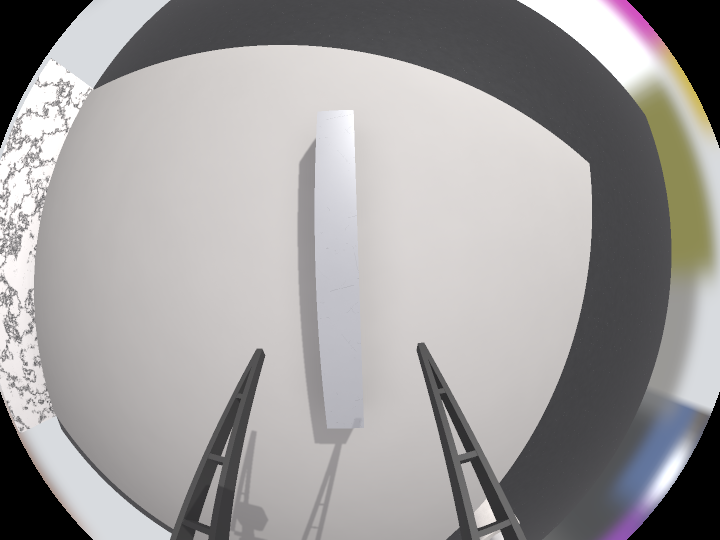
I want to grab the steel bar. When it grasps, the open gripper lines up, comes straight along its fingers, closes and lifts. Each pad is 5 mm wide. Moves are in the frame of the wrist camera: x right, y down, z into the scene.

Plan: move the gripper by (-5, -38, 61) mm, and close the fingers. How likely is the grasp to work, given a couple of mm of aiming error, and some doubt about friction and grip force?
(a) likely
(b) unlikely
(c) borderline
c

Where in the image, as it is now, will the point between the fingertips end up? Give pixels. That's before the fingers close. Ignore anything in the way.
(338, 273)

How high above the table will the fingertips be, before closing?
20 mm

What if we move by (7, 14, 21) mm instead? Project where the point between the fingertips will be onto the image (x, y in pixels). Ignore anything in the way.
(353, 361)

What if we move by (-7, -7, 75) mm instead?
(338, 311)
